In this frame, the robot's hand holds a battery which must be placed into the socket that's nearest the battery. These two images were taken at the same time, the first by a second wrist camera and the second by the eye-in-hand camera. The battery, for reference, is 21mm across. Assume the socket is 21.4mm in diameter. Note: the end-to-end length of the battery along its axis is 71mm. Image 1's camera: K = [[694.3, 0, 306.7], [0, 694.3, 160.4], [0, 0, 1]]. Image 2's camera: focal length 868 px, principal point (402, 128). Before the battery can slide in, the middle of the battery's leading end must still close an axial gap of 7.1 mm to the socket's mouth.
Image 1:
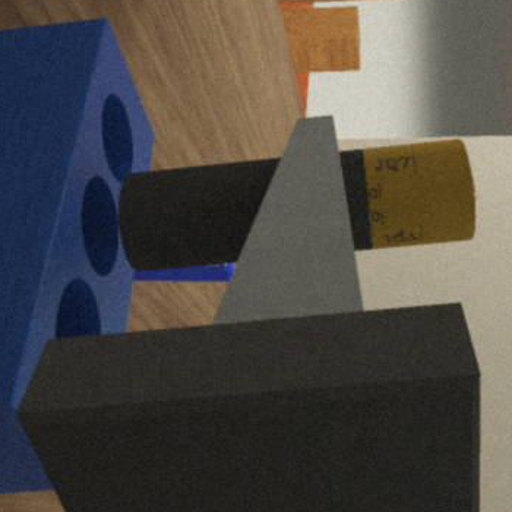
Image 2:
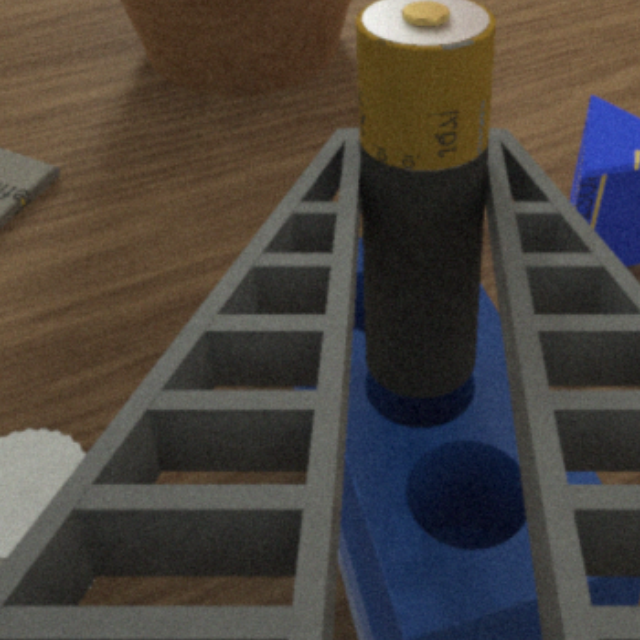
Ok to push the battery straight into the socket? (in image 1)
Yes. It's lined up and straight, so push it straight in.
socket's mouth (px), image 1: (101, 225)
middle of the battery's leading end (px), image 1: (134, 222)
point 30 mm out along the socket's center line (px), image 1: (240, 211)
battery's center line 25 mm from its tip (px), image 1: (250, 210)
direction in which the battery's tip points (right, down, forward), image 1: [-0.99, 0.10, 0.06]
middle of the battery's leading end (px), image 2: (420, 356)
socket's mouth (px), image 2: (420, 383)
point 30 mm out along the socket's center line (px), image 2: (422, 263)
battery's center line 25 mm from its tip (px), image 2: (422, 253)
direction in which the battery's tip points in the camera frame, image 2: [0.00, 0.86, 0.51]
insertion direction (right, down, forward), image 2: [0.00, 0.86, 0.51]
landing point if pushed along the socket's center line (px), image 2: (420, 383)
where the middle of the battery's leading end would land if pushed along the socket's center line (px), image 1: (101, 225)
